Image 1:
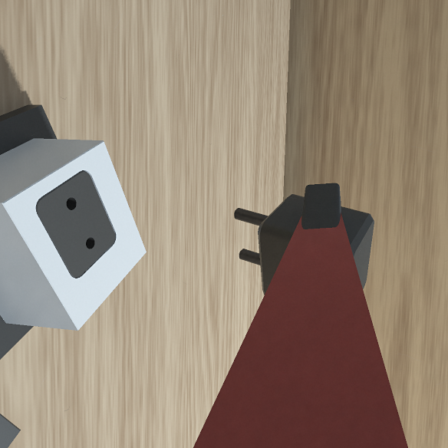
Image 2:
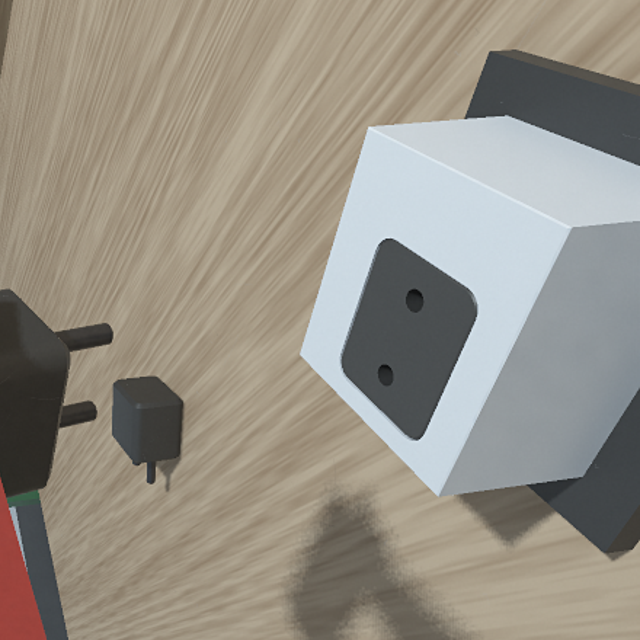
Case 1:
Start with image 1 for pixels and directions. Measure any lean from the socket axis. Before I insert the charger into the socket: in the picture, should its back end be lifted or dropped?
Lifted

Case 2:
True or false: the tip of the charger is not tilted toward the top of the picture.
False

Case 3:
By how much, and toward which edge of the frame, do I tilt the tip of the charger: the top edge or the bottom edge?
11.8° toward the bottom edge

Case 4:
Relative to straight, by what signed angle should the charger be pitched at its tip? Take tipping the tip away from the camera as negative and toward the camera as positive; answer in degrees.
+8.4°
